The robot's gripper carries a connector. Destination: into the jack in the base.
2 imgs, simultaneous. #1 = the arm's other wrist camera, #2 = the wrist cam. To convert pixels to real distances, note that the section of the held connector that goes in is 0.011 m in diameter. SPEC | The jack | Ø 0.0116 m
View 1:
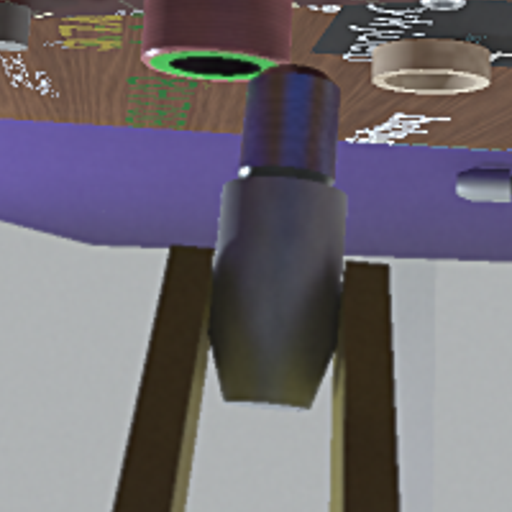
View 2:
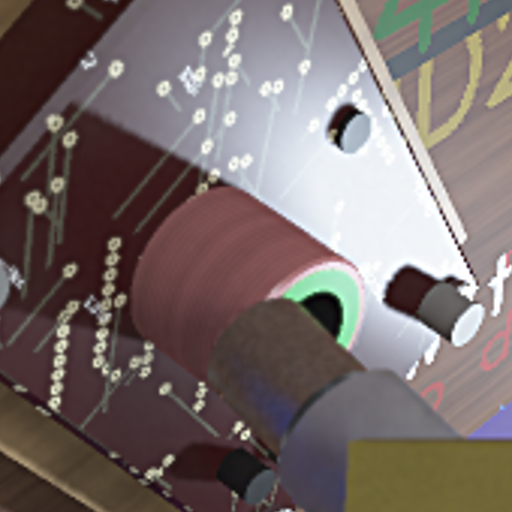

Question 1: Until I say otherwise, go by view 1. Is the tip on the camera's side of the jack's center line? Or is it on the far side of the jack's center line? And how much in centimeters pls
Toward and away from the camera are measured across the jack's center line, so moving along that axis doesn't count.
0.82 cm to the camera's side
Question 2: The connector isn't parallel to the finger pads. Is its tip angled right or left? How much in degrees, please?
0°
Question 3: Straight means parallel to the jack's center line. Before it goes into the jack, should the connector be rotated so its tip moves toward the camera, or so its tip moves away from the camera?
It should be rotated so its tip moves toward the camera.
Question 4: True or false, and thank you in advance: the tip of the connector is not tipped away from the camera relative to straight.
False
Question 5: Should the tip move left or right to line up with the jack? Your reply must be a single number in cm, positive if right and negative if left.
-0.96
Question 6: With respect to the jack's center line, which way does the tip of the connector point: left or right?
right
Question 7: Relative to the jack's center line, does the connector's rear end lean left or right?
left
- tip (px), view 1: (295, 75)
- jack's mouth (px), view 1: (215, 66)
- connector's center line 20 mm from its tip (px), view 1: (280, 246)
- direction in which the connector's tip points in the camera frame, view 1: [0.09, -0.92, 0.37]
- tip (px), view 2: (246, 336)
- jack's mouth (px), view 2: (302, 342)
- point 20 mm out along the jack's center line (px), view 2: (452, 449)
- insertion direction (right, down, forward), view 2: [-0.74, -0.56, 0.37]
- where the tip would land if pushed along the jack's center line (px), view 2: (228, 323)
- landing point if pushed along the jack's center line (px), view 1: (295, 55)
